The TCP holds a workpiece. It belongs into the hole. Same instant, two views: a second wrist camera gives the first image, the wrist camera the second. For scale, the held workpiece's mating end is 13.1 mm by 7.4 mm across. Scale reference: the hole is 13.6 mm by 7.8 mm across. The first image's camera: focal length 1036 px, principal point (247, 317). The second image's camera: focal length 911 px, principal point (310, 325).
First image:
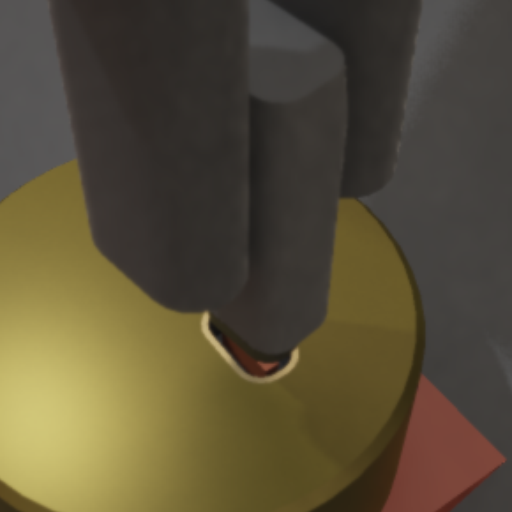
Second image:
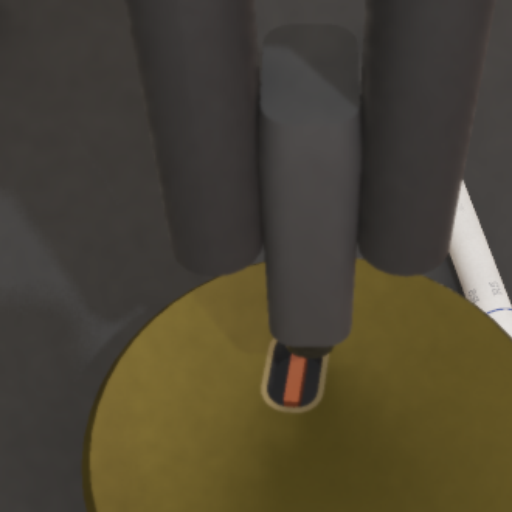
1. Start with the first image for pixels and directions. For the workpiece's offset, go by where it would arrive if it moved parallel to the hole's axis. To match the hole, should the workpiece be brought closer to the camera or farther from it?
Farther
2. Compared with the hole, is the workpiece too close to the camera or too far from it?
Too close
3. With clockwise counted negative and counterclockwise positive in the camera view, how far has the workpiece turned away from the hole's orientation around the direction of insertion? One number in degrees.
+7°
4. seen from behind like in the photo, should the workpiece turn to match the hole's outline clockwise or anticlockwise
clockwise
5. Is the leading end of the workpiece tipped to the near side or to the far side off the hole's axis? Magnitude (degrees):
0°
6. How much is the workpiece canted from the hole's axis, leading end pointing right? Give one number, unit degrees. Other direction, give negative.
0
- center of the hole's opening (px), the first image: (249, 338)
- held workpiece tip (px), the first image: (253, 326)
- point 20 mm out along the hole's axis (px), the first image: (249, 244)
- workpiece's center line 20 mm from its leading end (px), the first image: (253, 224)
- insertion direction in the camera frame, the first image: [0.00, 0.59, 0.81]
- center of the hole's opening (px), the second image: (295, 369)
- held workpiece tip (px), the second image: (310, 322)
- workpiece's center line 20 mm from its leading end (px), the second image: (310, 232)
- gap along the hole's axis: 8.1 mm
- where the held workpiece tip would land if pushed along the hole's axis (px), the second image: (310, 353)
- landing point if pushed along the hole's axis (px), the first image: (252, 361)
